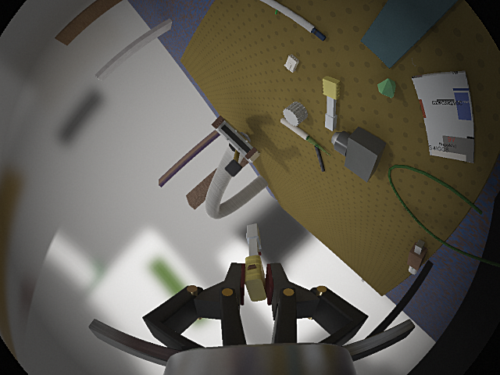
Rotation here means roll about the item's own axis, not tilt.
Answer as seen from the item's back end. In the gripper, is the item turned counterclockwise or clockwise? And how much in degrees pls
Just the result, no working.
15 deg counterclockwise
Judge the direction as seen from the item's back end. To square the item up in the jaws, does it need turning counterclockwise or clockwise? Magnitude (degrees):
15 deg clockwise
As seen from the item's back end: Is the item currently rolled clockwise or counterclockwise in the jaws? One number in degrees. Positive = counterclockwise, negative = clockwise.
15
